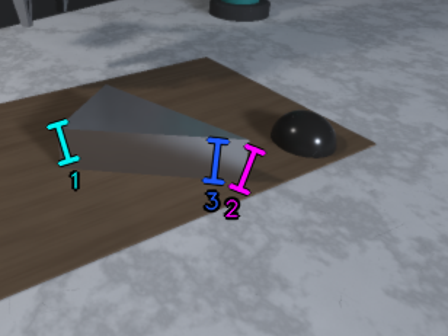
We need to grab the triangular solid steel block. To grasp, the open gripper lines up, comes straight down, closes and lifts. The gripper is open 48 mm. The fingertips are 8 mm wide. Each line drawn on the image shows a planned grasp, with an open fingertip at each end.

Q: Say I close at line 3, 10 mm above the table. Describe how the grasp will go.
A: It swings in the fingers, since they grip too far from its center of mass.
